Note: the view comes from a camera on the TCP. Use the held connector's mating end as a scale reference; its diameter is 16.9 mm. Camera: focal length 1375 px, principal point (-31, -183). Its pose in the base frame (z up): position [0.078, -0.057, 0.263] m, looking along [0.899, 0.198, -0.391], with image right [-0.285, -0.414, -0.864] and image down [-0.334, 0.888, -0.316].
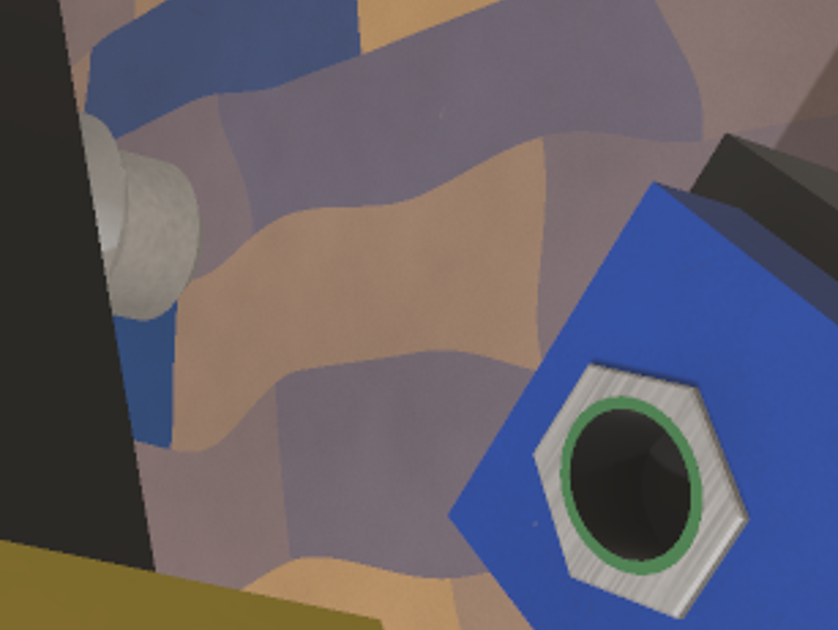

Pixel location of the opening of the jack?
(628, 483)

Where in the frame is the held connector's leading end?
(169, 243)

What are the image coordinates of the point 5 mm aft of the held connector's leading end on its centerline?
(132, 234)

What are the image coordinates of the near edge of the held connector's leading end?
(202, 248)

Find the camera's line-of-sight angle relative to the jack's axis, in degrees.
38

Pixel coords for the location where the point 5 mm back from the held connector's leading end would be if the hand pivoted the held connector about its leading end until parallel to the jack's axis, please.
(132, 234)

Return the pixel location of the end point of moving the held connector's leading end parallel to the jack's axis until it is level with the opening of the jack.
(619, 352)

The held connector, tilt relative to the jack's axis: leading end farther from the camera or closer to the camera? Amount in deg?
0°

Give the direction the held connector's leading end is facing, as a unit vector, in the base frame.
[0.00, 0.00, -1.00]

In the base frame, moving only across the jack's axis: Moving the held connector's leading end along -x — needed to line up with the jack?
Yes

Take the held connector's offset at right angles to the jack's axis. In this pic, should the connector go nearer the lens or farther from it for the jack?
Nearer

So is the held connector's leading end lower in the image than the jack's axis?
No

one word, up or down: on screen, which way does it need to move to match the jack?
down

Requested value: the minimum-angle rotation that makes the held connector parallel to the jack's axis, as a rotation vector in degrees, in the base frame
[0, 0, 0]
